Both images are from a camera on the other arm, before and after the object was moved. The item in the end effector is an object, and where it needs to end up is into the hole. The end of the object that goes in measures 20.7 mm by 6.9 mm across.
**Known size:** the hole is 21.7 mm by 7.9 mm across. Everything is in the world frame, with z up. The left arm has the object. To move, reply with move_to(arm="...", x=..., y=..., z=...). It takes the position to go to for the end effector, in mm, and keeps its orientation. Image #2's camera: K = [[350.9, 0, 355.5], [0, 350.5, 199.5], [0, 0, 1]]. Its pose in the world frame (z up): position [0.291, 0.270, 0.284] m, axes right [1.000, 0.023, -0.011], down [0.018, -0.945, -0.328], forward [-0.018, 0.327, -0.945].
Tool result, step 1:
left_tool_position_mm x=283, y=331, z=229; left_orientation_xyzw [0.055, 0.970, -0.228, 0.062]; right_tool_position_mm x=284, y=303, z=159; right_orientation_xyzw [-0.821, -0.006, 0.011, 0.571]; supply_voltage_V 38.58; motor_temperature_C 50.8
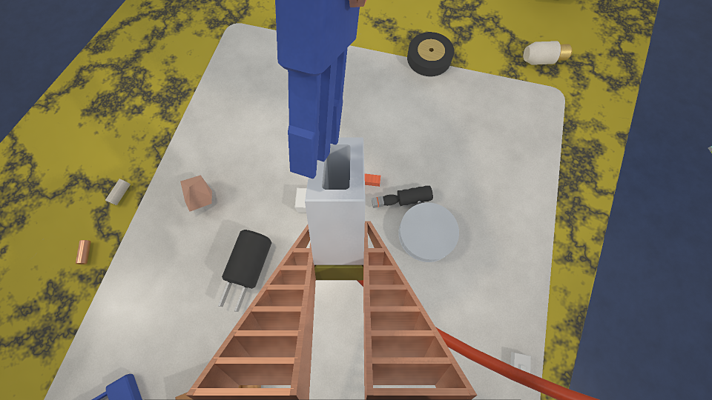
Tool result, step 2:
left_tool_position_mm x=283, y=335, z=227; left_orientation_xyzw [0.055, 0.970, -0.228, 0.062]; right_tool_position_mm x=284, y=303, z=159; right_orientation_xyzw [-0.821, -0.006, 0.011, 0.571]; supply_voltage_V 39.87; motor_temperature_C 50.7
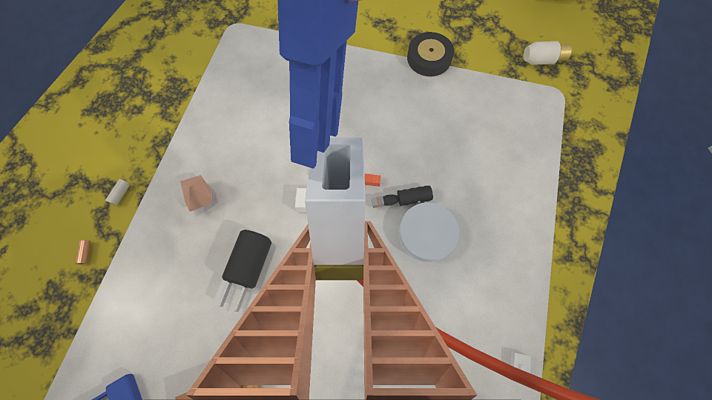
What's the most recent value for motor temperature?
50.7 C
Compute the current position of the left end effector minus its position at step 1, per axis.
x=0, y=4, z=-2
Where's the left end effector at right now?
x=283, y=335, z=227
